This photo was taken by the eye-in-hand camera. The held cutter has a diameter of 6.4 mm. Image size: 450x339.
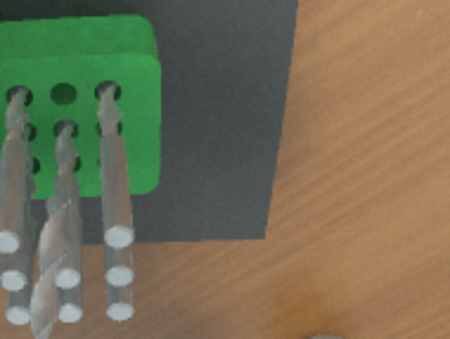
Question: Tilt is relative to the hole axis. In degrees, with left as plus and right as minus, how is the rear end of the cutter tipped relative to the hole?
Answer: +5°
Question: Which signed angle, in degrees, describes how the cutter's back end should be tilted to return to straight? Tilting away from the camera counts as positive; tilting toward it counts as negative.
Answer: -6°
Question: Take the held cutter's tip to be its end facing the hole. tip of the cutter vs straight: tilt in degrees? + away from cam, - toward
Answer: -6°
